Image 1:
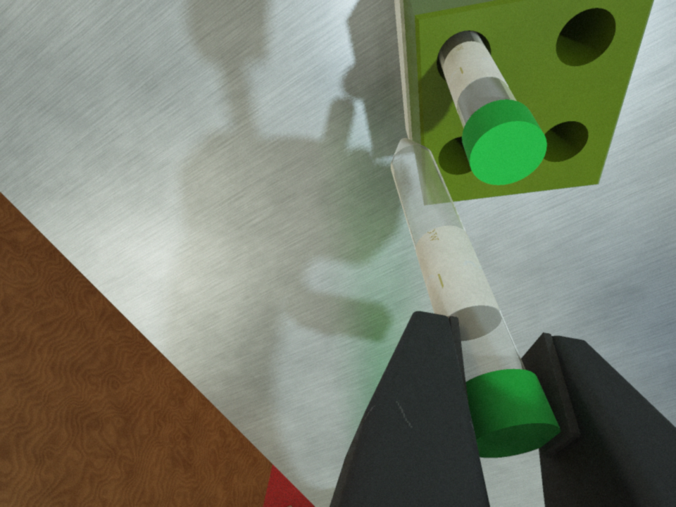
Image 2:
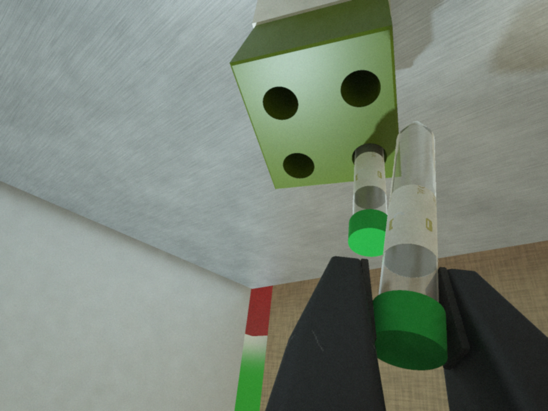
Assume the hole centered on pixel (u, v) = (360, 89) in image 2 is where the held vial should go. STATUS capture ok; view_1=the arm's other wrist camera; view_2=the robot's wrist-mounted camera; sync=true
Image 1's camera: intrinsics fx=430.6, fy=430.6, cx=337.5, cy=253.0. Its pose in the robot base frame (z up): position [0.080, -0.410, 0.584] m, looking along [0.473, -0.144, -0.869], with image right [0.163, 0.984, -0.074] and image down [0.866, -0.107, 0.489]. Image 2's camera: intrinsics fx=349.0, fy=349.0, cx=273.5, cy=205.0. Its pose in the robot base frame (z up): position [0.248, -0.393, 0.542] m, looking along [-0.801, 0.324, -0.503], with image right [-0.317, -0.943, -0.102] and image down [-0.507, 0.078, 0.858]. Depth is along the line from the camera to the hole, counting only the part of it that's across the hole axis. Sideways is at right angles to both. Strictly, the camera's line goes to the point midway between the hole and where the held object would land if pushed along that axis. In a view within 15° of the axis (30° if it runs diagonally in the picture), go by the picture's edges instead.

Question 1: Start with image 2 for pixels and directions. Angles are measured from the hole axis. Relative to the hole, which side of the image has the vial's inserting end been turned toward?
Right
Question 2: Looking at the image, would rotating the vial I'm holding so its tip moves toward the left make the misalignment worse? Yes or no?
No
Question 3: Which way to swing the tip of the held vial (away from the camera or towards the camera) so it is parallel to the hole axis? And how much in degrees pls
towards, 3 degrees
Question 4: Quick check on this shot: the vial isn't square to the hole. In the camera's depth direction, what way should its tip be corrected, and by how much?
Toward the camera, 3°
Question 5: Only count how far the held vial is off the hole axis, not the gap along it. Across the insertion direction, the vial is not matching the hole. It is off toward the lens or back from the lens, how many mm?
Back from the lens, 16.5 mm.
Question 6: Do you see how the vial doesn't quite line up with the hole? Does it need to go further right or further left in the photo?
It needs to go further left.
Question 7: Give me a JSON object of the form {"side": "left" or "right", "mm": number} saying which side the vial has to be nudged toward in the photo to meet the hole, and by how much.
{"side": "left", "mm": 22.1}
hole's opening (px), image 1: (461, 156)
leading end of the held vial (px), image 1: (404, 142)
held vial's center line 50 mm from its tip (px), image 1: (439, 238)
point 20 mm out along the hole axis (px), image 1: (470, 186)
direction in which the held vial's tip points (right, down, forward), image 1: [-0.09, -0.72, 0.69]
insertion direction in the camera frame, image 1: [0.03, -0.71, 0.70]
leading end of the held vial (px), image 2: (415, 124)
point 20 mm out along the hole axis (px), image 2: (359, 110)
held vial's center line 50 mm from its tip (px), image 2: (412, 196)
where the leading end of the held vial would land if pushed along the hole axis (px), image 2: (413, 113)
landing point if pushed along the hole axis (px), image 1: (402, 127)
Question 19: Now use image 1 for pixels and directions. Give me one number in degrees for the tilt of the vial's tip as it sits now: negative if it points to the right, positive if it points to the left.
+6°
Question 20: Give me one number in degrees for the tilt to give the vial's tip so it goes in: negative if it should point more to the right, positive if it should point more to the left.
-6°
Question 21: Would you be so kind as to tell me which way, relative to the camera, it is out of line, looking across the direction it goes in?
Toward the camera
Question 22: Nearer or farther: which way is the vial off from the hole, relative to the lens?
Nearer
